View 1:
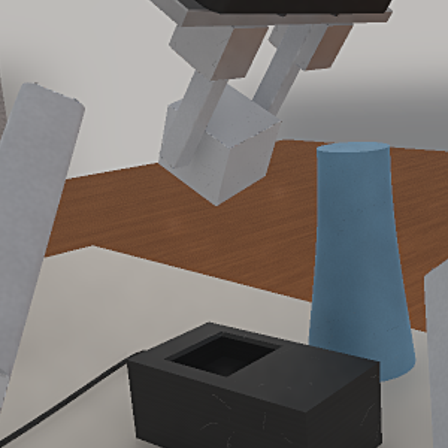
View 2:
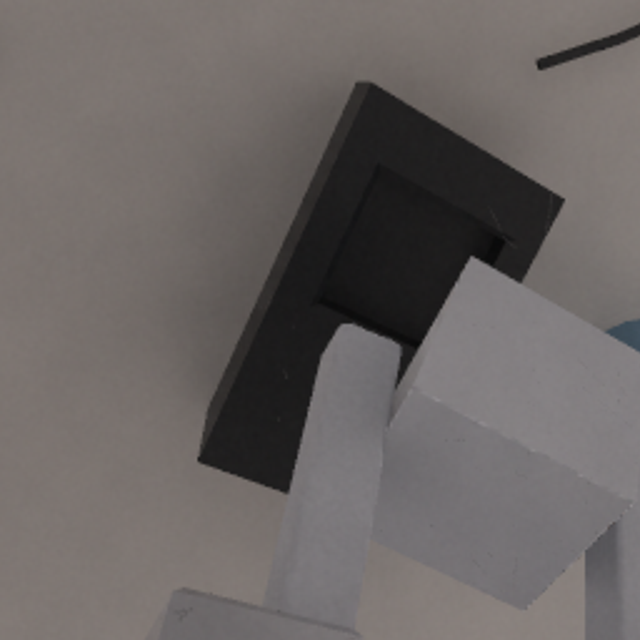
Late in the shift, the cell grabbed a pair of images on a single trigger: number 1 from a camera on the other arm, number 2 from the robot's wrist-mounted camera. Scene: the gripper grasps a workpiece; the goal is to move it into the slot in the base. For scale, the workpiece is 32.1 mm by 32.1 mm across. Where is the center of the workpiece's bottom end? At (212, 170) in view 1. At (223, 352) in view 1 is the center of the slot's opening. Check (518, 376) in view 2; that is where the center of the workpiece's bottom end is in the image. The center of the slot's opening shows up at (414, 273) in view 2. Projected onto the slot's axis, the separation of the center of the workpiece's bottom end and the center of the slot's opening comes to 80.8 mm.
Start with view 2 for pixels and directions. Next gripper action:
Tilt the workpiece's back end 26° right and 21° up in the image, pivoting on its leading end. Turn it 3° clockwise, as seen from its back end. Move the workpiece 4.9 mm left and 1.1 mm up in the image. Then push it straight in.
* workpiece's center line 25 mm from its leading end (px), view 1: (223, 122)
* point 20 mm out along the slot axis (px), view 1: (220, 310)
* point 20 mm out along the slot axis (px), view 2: (428, 290)
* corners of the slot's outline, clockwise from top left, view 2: (381, 172), (507, 242), (444, 363), (318, 304)
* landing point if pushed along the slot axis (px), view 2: (435, 276)
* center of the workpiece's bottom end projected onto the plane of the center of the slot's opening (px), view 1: (228, 348)

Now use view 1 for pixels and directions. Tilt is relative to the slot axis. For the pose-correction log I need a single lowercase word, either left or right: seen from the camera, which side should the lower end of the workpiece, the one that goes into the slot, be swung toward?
right

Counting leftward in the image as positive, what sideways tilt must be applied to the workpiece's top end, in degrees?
14°
